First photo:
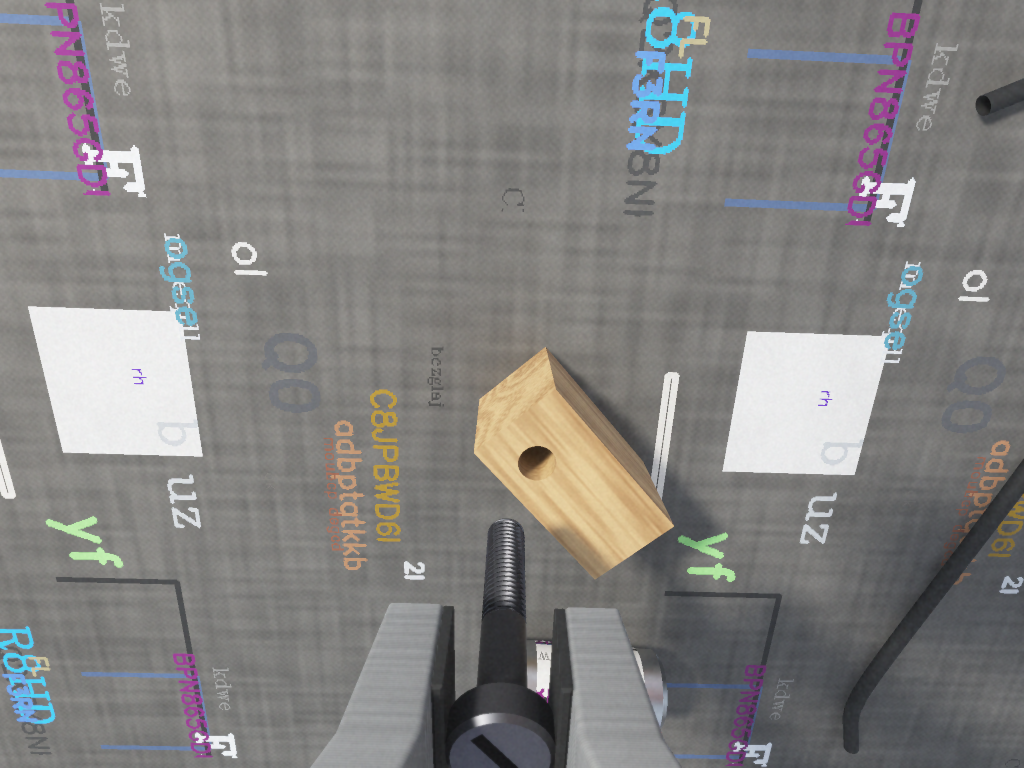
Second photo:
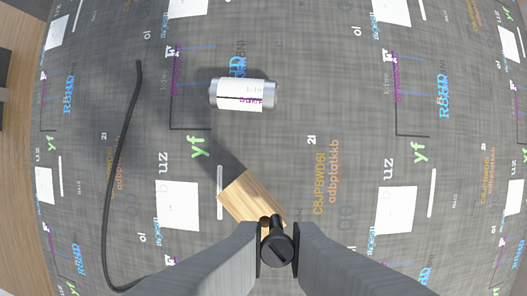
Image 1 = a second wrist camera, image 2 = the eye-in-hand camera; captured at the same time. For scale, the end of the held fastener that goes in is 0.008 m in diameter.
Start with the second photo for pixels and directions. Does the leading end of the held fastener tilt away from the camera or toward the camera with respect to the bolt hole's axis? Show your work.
If it were straight, the held fastener would be seen about 18° from end-on
It's seen about 17° from end-on
Its rear end leans 18 - 17 = 1° toward the camera, so its leading end points away from the camera
Final answer: Away

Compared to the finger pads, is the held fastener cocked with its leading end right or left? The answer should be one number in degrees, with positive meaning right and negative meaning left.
0

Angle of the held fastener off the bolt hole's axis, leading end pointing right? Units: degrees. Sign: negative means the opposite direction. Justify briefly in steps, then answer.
Leading end at (275, 219)
50 mm back along its center line: (277, 252)
If it were straight, that would be at (275, 255)
The difference has a component of 2.1 px right
At about 2.38 px/mm, that's 2.1 / 2.38 = 0.9 mm
Its rear end leans asin(0.9 / 50) = 1° that way, so its leading end points left
Final answer: -1

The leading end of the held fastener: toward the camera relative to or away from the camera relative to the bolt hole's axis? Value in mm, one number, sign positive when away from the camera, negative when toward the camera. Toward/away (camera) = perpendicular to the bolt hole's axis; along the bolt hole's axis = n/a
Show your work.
The second photo: leading end at (275, 219), bolt hole at (264, 221)
The first photo: leading end at (506, 532), bolt hole at (537, 463)
Let g be the gap along the axis, d the offset away from the second photo's camera, and s the offset to the right in the second photo
s ≈ 6.8 mm
In the second photo it looks -2.4 mm out along the axis: 0.33 g + 0.94 d - 0.06 s = -2.4
In the first photo it looks 13.9 mm out along the axis: 0.46 g - 0.87 d - 0.18 s = 13.9
Solving: g = 17.4 mm, d = -8.2 mm
Final answer: -8.2
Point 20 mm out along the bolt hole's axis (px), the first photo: (542, 508)
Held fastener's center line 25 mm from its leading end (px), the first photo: (503, 619)
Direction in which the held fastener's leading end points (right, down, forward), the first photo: [0.01, -0.37, 0.93]
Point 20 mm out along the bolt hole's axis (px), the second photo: (263, 232)
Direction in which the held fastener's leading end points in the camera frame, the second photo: [0.04, 0.00, 1.00]
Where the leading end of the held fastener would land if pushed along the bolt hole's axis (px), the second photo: (275, 211)
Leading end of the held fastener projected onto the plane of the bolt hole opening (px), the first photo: (505, 491)
